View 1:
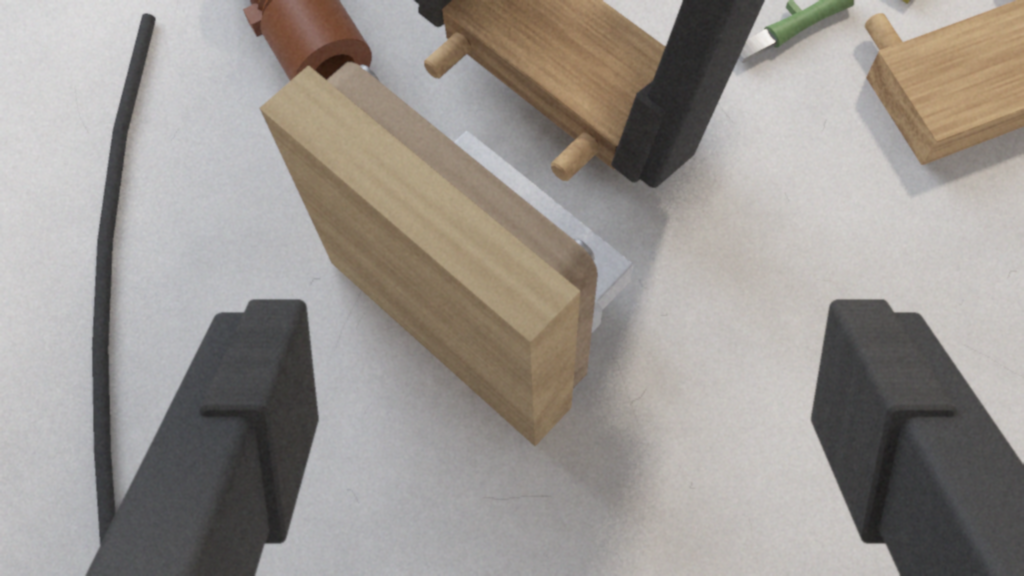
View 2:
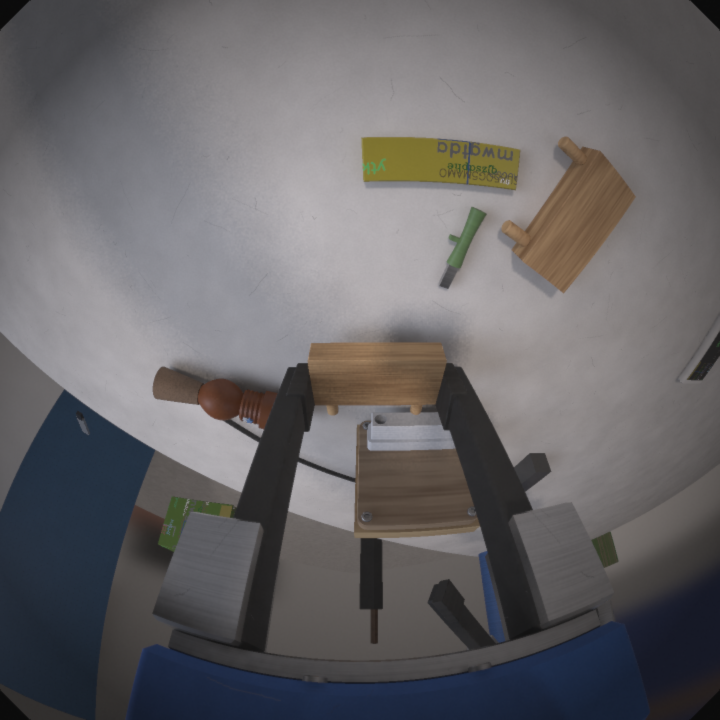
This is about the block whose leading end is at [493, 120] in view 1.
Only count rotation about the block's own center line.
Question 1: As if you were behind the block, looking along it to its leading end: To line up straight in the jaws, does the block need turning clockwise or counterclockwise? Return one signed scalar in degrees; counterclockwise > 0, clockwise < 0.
0.0
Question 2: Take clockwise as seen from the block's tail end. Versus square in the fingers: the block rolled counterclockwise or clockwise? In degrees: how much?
0.0°
